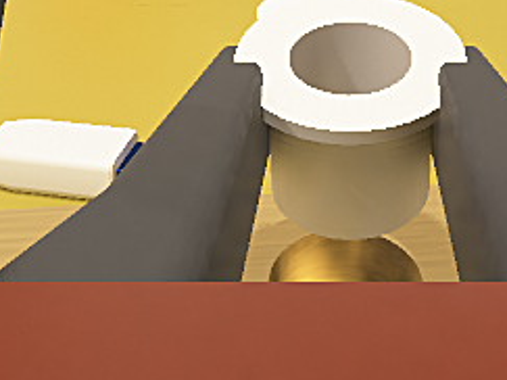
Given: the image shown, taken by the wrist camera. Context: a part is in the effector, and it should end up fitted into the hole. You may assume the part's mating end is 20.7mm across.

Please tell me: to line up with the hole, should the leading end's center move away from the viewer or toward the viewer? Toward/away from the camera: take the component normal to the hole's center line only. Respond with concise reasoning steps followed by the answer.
Leading end at (350, 184), hole at (345, 283)
Gap along the axis ≈ 16.3 mm
Pushed straight in, it lands at (345, 271)
Its miss has a component of 11.9 px away from the viewer
Scale that way ≈ 5.27 px/mm
Offset = 11.9 / 5.27 = 2.3 mm
Answer: toward
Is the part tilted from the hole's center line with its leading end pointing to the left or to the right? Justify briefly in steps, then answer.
Leading end at (350, 184)
20 mm back along its center line: (350, 60)
If it were straight, that would be at (357, 60)
The difference has a component of 6.8 px to the left
At about 8.29 px/mm, that's 6.8 / 8.29 = 0.8 mm
Its rear end leans asin(0.8 / 20) = 2° that way, so its leading end points to the right
Answer: right
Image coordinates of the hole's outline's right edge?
(423, 287)
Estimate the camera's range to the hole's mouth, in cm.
17.5 cm
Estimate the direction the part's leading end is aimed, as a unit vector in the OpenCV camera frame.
[0.00, 0.78, 0.63]
